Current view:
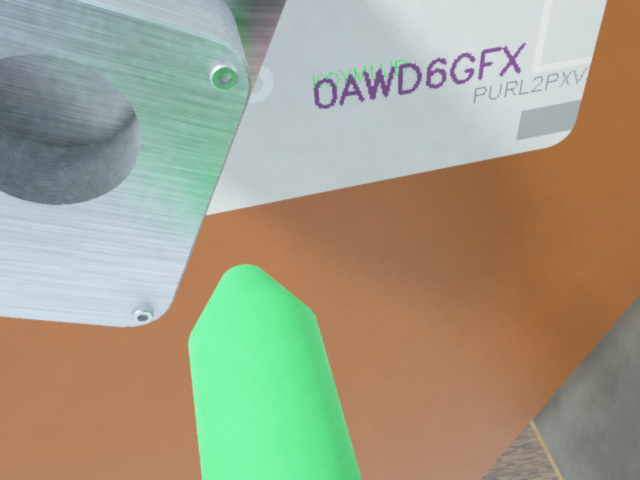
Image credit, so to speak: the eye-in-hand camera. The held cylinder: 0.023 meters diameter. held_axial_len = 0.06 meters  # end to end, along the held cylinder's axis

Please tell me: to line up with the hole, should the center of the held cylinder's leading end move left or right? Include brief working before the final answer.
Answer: Tip at (243, 279), hole at (49, 136)
Gap along the axis ≈ 8.0 mm
Pushed straight in, it lands at (238, 251)
Its miss has a component of 180.1 px right
Scale that way ≈ 5.72 px/mm
Offset = 180.1 / 5.72 = 31.5 mm
Final answer: left
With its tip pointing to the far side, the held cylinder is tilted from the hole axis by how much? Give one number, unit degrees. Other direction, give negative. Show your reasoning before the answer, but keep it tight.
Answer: If it were straight, the held cylinder would be seen about 47° from end-on
It's seen about 49° from end-on
Its back end leans 49 - 47 = 2° to the far side, so its tip points to the near side
Final answer: -2
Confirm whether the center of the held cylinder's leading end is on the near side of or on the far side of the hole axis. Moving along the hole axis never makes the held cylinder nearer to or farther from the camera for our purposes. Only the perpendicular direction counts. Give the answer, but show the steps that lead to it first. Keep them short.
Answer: Tip at (243, 279), hole at (49, 136)
Gap along the axis ≈ 8.0 mm
Pushed straight in, it lands at (238, 251)
Its miss has a component of 118.9 px to the far side
Scale that way ≈ 4.32 px/mm
Offset = 118.9 / 4.32 = 27.5 mm
Final answer: far side
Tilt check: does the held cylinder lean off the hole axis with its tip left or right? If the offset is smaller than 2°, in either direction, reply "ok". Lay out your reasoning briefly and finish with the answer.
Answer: Tip at (243, 279)
30 mm back along its center line: (270, 419)
If it were straight, that would be at (268, 415)
The difference has a component of 2.6 px right
At about 6.23 px/mm, that's 2.6 / 6.23 = 0.4 mm
Its back end leans asin(0.4 / 30) = 1° that way, so its tip points left
Final answer: ok
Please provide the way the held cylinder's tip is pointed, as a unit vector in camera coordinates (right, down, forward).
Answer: [-0.23, -0.70, 0.67]
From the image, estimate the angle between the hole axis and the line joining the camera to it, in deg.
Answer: 34°
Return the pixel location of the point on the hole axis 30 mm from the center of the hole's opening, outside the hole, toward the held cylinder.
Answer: (28, 269)
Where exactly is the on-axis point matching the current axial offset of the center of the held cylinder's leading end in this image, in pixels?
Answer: (45, 166)
